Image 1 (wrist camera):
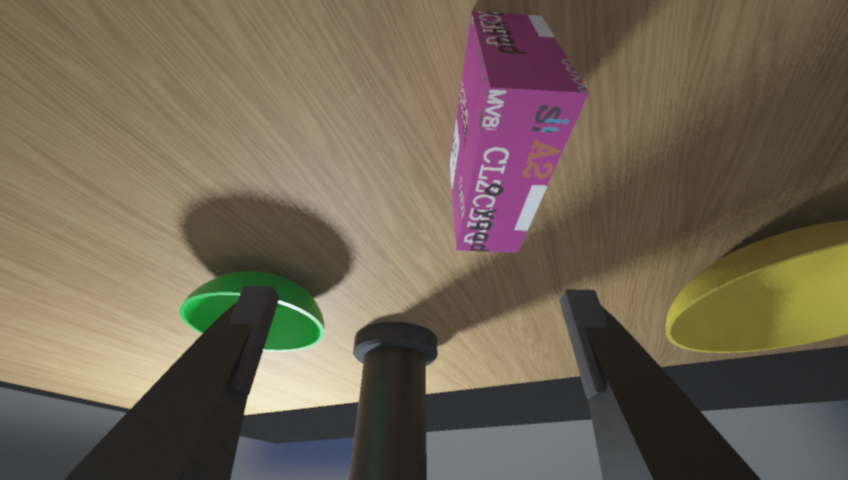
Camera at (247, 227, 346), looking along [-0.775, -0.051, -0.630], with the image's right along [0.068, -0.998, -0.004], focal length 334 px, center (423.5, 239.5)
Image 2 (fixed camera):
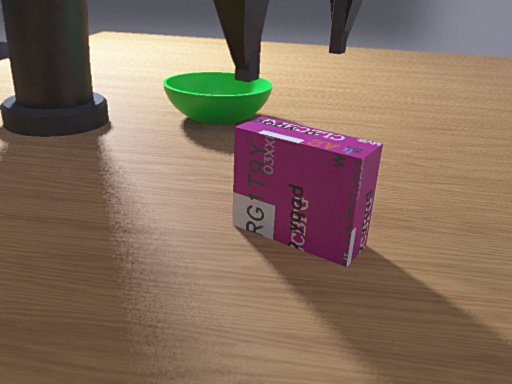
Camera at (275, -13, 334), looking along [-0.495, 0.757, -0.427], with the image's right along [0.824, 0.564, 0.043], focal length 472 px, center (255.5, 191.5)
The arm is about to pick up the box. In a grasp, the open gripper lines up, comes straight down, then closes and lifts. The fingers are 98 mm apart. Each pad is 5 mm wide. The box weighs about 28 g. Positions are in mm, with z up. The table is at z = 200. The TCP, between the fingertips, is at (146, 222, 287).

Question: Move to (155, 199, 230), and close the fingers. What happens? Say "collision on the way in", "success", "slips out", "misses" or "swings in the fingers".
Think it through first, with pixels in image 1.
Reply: Open fingertips: (362, 167) and (587, 170)
Their height above the table: 30 mm
Way in: clear.
The fingers overlap it by 29 mm from their tips.
Width at the pads: 26 mm
Once gripped, the pads press on it head-on.
Weight: about 28 g
Center of mass: (496, 140), 14 mm horizontally from the middle of where it's gripped
The pads can hold that.
Answer: success

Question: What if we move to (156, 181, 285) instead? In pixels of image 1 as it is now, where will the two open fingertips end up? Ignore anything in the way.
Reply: (398, 273) and (694, 277)

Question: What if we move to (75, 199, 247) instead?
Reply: (369, 293) and (535, 295)
